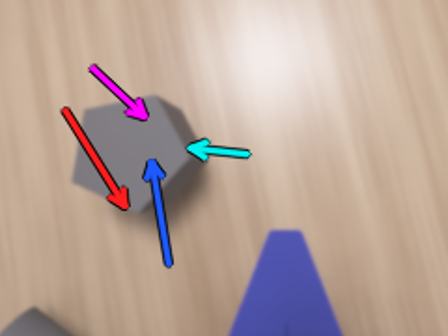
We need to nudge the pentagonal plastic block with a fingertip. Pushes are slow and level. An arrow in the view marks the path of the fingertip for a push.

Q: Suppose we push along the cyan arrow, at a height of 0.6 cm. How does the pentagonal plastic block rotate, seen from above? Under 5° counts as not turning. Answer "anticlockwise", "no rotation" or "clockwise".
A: no rotation
